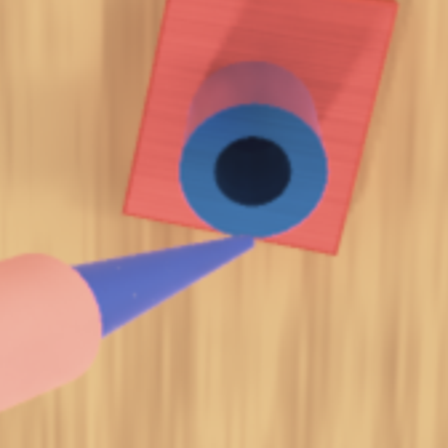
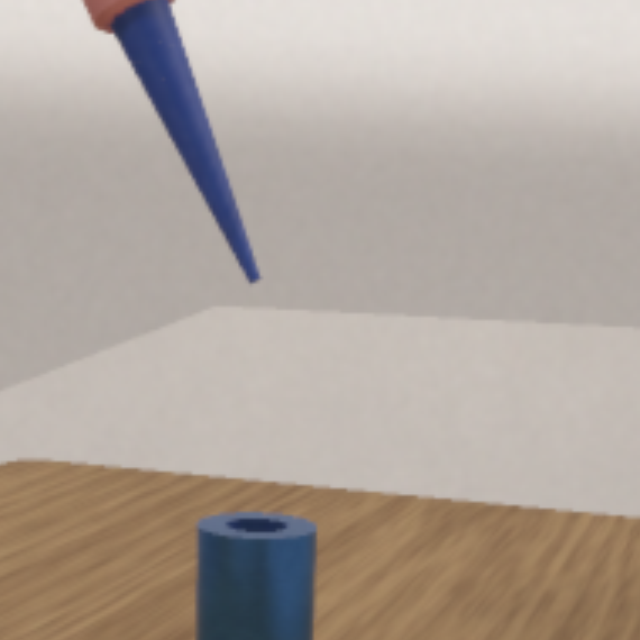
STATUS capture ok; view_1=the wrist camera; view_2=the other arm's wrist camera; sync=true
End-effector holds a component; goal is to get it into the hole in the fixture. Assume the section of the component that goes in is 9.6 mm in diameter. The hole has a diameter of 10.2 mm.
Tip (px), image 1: (247, 242)
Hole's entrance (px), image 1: (252, 171)
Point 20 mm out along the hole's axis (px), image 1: (253, 201)
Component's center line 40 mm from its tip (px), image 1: (58, 312)
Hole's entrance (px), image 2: (257, 525)
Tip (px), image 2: (255, 281)
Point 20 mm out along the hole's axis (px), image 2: (259, 401)
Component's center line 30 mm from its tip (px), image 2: (173, 92)
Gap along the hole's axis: 38.3 mm
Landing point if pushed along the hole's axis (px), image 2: (250, 526)
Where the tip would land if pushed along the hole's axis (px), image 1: (246, 178)
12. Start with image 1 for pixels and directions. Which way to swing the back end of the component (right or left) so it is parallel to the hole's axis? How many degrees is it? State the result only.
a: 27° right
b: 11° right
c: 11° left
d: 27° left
a
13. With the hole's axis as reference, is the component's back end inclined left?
Yes
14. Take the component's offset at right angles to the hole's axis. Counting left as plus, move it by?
-0.7 mm
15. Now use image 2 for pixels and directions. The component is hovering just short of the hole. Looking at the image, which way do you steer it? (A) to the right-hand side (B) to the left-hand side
A
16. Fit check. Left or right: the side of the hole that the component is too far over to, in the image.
Left
